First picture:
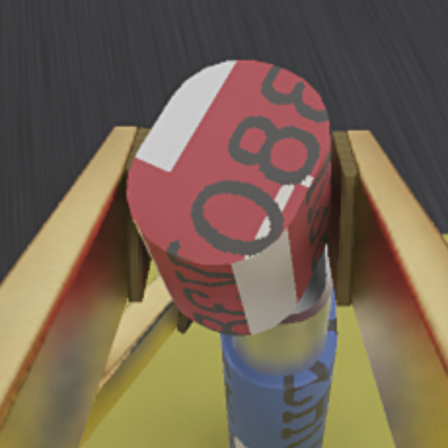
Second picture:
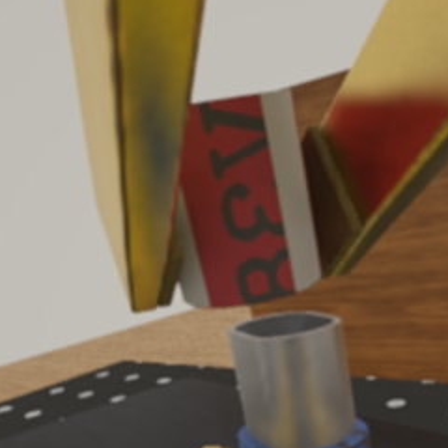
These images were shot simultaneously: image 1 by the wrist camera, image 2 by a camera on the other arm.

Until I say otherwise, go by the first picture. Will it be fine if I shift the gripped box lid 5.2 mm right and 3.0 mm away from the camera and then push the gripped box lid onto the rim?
Not yet. Swing the gripped box lid's top 4° right and 7° away from the camera, pivoting on its bottom. Roll it 27° counterclockwise, as seen from its top. Then make that move, and push it straight on.
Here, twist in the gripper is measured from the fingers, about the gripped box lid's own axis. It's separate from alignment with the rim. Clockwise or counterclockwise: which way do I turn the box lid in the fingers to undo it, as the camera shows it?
counterclockwise
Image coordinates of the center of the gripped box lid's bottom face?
x=248, y=239
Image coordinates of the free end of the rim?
x=280, y=253
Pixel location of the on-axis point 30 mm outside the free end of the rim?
x=282, y=151
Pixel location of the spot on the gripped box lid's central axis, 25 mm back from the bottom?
x=232, y=168
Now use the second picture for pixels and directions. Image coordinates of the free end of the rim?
x=283, y=324
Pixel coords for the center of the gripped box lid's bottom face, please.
x=254, y=279
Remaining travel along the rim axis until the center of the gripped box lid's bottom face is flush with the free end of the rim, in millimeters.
9.7 mm
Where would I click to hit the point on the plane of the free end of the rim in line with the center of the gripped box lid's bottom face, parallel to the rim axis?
x=263, y=332
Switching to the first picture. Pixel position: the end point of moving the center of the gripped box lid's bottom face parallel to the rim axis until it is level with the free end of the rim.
x=249, y=268
